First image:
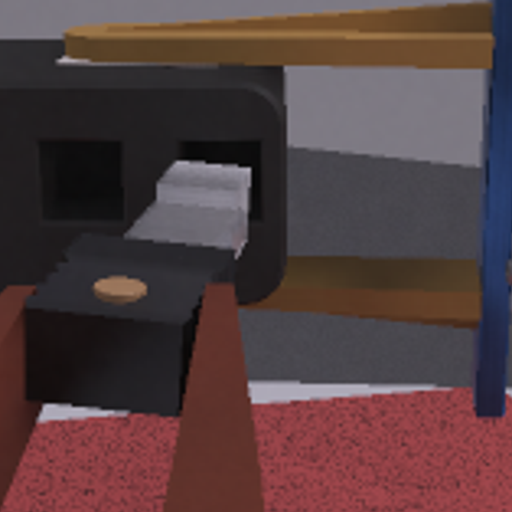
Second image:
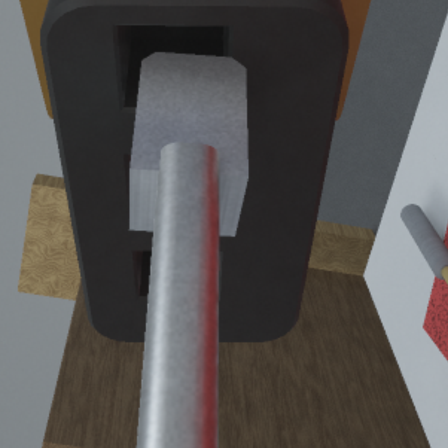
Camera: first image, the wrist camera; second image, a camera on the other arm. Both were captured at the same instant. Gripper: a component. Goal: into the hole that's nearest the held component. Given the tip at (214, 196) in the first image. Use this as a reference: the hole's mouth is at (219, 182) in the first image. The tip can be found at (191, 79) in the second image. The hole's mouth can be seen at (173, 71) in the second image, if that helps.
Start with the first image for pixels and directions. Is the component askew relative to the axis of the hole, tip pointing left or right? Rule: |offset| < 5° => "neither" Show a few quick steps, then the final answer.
Tip at (214, 196)
50 mm back along its center line: (157, 281)
If it were straight, that would be at (198, 291)
The difference has a component of 42.2 px left
At about 6.95 px/mm, that's 42.2 / 6.95 = 6.1 mm
Its tail end leans asin(6.1 / 50) = 7° that way, so its tip points right
=> Right

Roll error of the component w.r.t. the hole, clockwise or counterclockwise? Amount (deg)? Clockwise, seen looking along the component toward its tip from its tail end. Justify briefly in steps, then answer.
Across its tip, its midline runs from (187, 193) to (242, 199)
Matched to the hole, that would run from (187, 195) to (242, 197)
So it's rolled about 4° clockwise
=> Clockwise, 4°

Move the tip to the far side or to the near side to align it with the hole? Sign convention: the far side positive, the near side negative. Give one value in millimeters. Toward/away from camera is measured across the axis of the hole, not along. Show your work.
The first image: tip at (214, 196), hole at (219, 182)
The second image: tip at (191, 79), hole at (173, 71)
Let g be the gap along the axis, d the offset away from the first image's camera, and s the offset to the right in the first image
s ≈ -0.4 mm
In the first image it looks 2.7 mm out along the axis: 0.27 g + 0.96 d = 2.7
In the second image it looks 1.1 mm out along the axis: 0.65 g + 0.1 d - 0.75 s = 1.1
Solving: g = 0.8 mm, d = 2.6 mm
=> -2.6

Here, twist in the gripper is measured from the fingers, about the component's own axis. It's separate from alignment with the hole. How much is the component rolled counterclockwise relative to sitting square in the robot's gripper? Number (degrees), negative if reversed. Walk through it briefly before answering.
Across its tip, its midline runs from (187, 193) to (242, 199)
Square in the fingers, that would run from (187, 195) to (242, 197)
So it's rolled about 4° clockwise
=> -4
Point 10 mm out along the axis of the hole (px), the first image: (216, 197)
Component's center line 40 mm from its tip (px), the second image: (177, 373)
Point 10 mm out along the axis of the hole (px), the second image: (171, 121)
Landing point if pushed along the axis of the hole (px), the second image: (191, 75)
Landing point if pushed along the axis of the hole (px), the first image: (215, 195)

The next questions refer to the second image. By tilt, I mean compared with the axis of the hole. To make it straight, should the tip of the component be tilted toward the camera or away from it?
The tip should be tilted 7° away from the camera.

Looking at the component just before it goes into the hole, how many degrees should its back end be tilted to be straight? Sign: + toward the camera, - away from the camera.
+7°
